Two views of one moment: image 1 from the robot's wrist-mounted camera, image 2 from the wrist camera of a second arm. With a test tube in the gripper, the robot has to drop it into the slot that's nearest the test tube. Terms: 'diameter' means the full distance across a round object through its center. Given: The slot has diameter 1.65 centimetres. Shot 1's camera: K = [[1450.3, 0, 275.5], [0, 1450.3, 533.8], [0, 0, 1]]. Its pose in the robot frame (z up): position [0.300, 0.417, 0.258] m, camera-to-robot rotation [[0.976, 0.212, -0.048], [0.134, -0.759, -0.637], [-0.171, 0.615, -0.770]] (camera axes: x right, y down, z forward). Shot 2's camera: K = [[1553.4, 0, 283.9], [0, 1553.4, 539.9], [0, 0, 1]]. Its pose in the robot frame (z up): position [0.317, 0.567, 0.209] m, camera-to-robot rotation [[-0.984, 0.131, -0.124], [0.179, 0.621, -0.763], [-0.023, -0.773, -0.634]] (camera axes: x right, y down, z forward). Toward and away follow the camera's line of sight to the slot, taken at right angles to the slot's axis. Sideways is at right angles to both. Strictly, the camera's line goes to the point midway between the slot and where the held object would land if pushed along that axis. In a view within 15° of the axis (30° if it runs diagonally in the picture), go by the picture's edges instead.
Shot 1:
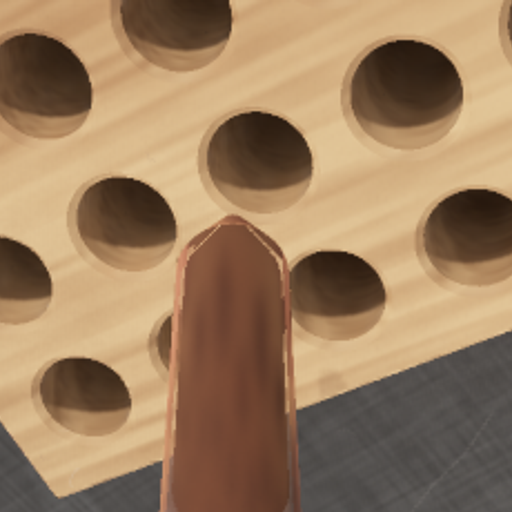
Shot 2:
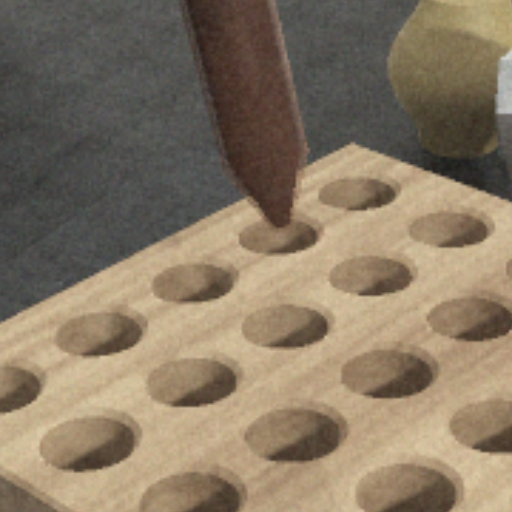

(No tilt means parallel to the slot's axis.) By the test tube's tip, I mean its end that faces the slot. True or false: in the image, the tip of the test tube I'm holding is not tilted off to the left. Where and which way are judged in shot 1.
False
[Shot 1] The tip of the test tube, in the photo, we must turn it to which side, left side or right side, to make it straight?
right
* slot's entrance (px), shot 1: (258, 167)
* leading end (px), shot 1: (233, 226)
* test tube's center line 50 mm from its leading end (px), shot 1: (231, 435)
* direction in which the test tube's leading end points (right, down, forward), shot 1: [-0.02, -0.64, 0.77]
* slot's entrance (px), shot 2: (284, 321)
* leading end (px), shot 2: (282, 226)
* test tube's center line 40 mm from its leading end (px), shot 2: (230, 15)
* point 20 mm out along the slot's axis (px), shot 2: (282, 225)
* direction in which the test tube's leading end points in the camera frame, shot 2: [0.21, 0.73, 0.65]
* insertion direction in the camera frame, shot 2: [0.02, 0.77, 0.63]
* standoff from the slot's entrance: 1.97 cm
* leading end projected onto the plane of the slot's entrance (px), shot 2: (284, 321)
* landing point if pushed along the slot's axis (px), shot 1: (258, 167)
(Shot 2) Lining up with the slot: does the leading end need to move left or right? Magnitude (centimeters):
0.00 cm
